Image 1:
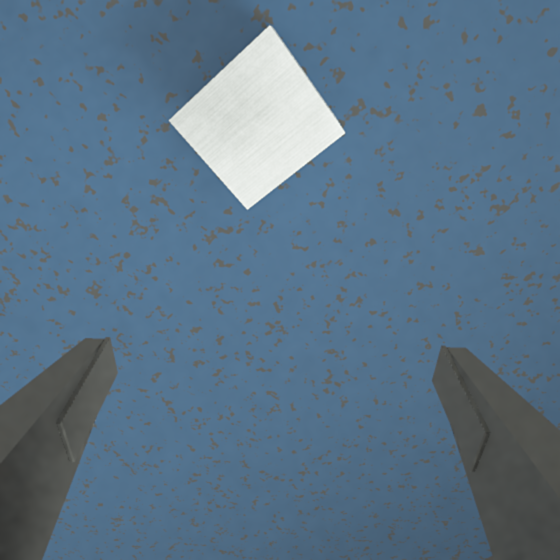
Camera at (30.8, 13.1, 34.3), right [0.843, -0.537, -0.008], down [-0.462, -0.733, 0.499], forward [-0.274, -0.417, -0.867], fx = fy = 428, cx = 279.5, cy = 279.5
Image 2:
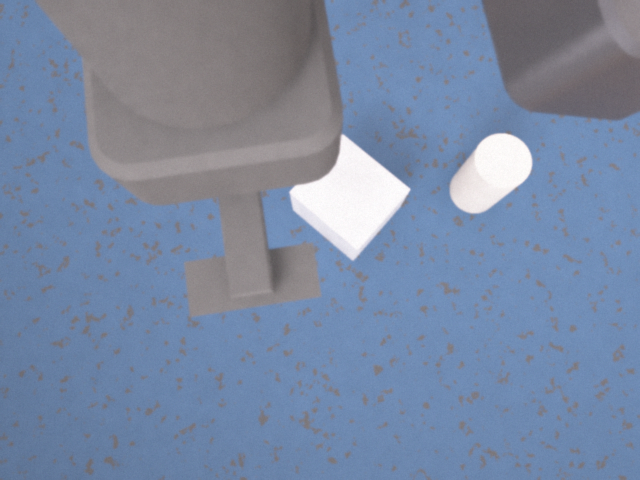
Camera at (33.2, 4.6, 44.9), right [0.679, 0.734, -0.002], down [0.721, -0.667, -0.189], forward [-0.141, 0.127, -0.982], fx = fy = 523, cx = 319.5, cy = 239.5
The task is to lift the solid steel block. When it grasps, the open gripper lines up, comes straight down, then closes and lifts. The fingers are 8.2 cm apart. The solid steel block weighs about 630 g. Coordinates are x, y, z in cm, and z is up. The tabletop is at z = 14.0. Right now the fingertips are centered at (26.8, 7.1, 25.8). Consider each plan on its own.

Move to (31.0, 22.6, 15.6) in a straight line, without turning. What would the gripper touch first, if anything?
The plastic cylinder

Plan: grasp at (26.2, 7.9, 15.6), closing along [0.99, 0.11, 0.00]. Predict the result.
A finger hits the solid steel block on the way in.

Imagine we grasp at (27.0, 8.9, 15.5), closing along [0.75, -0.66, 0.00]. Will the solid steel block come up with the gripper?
No

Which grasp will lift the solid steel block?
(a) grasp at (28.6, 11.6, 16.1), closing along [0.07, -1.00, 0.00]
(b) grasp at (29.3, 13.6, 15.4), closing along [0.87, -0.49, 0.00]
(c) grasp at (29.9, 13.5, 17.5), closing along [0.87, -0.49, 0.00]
(a)

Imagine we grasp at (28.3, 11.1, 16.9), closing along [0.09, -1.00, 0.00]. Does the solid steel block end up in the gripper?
Yes

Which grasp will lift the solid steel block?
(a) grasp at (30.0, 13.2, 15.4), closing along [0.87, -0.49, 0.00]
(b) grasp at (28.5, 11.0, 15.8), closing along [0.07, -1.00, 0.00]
(b)

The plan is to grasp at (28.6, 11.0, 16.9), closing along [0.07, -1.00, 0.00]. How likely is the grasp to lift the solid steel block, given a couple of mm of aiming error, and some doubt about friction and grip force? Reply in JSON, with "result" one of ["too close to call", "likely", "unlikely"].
{"result": "likely"}

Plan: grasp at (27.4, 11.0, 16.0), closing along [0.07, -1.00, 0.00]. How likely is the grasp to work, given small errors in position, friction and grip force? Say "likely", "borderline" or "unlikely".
likely

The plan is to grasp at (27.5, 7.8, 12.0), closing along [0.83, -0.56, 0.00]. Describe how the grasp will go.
A finger hits the table on the way in.
